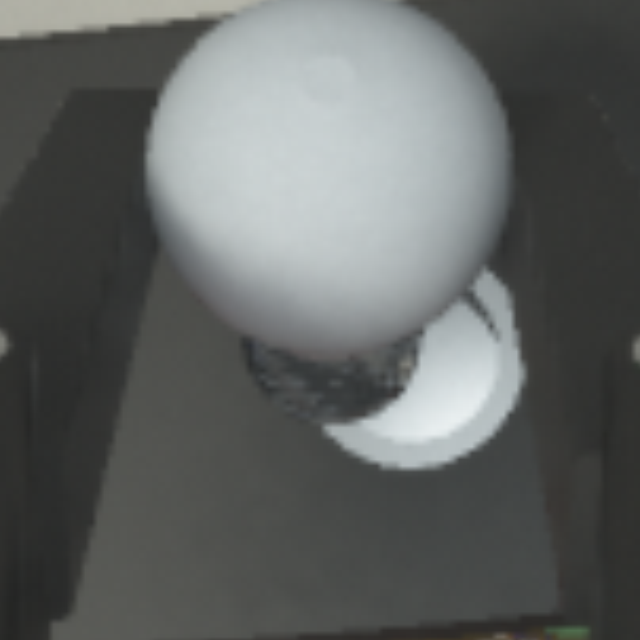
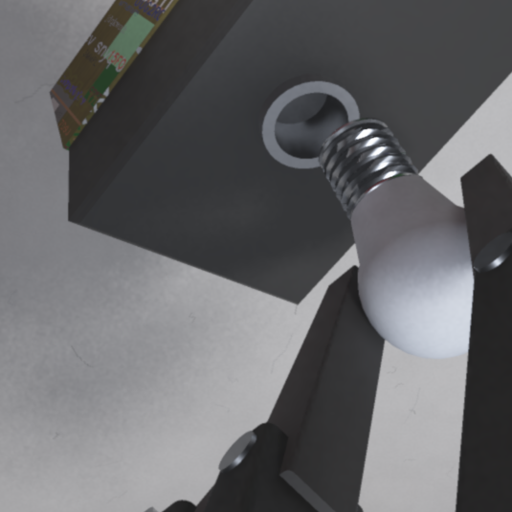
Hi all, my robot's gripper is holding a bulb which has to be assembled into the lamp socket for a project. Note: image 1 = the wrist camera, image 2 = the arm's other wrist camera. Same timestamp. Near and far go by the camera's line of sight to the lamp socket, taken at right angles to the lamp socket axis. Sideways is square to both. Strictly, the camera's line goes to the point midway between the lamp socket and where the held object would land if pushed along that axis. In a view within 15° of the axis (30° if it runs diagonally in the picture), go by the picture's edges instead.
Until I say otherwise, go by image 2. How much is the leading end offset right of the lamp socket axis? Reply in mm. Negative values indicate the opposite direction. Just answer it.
4.8

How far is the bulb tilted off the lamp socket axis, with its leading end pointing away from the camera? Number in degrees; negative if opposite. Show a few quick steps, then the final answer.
If it were straight, the bulb would be seen about 38° from end-on
It's seen about 54° from end-on
Its rear end leans 54 - 38 = 16° away from the camera, so its leading end points towards the camera
Answer: -16

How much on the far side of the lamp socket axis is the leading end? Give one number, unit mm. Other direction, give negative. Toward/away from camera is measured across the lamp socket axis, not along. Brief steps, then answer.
Leading end at (353, 145), lamp socket at (312, 126)
Gap along the axis ≈ 14.4 mm
Pushed straight in, it lands at (328, 105)
Its miss has a component of 10.0 px towards the camera
Scale that way ≈ 4.37 px/mm
Offset = 10.0 / 4.37 = 2.3 mm
Answer: -2.3
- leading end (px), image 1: (331, 344)
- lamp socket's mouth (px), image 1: (410, 353)
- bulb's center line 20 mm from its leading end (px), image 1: (330, 232)
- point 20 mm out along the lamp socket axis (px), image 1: (395, 326)
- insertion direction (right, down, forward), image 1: [0.11, 0.28, 0.95]
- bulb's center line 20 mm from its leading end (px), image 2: (407, 233)
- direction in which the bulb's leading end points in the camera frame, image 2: [-0.46, -0.73, 0.51]
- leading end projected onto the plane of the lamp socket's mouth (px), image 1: (348, 362)

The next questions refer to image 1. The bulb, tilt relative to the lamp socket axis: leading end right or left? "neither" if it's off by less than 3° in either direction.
left

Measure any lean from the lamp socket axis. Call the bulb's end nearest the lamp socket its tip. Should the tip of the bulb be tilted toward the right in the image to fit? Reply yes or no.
yes
